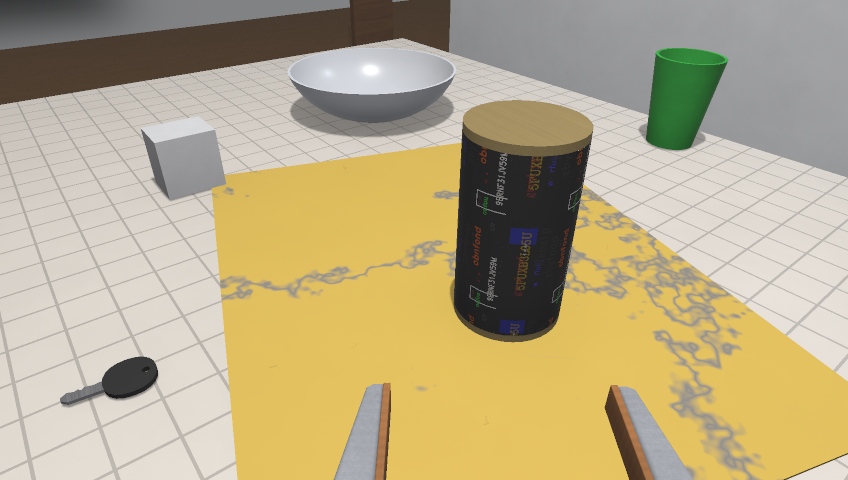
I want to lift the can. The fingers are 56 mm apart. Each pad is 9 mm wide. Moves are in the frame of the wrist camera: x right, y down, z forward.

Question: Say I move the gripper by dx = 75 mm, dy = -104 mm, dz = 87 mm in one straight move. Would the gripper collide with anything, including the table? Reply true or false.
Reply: false
